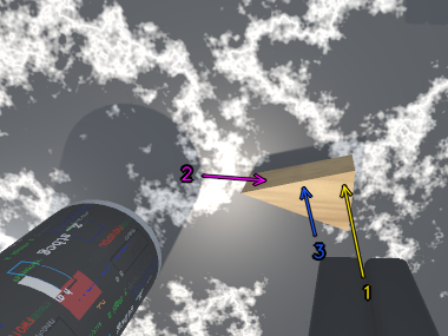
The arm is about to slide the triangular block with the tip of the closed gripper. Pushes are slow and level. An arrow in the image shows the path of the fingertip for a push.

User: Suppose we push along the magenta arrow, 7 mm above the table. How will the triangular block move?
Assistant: It slides along with almost no turn.
